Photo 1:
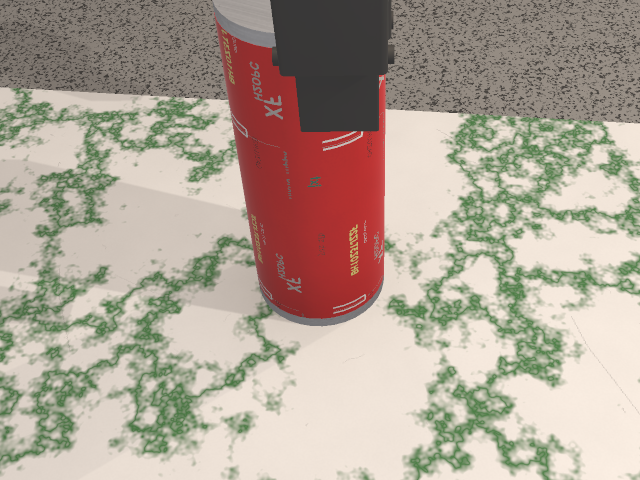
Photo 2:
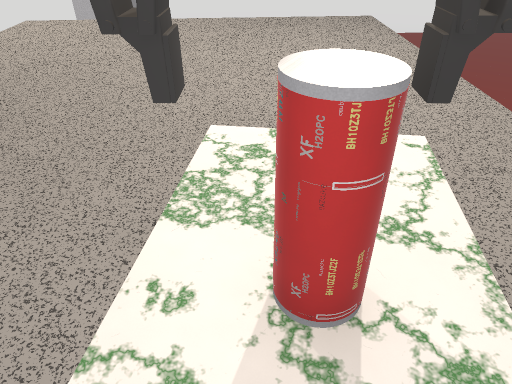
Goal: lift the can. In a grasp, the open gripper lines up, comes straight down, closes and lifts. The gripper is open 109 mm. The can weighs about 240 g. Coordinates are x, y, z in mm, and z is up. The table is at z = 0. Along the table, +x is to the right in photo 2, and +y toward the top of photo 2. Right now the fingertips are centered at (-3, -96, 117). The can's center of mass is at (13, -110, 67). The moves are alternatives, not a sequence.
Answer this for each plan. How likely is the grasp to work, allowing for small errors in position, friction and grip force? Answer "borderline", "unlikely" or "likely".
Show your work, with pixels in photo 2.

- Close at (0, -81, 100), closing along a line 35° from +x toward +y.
Open fingertips: (207, 142) and (372, 92)
Their height above the table: 100 mm
Way in: clear.
The fingers overlap it by 34 mm from their tips.
They meet a corner or a slope.
That's too steep for friction to hold.
Answer: unlikely

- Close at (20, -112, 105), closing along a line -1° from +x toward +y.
Open fingertips: (229, 131) and (476, 132)
Their height above the table: 105 mm
Way in: clear.
The fingers overlap it by 29 mm from their tips.
Width at the pads: 53 mm
Once gripped, the pads press on it head-on.
Weight: about 240 g
Center of mass: (327, 199), 2 mm horizontally from the middle of where it's gripped
The pads can hold that.
Answer: likely

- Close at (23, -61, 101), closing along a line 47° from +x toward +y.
Open fingertips: (274, 130) and (386, 76)
Their height above the table: 101 mm
Way in: a finger hits the can at (279, 61).
Answer: unlikely

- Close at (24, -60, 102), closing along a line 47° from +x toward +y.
Open fingertips: (275, 127) and (386, 74)
Their height above the table: 102 mm
Way in: a finger hits the can at (280, 61).
Answer: unlikely
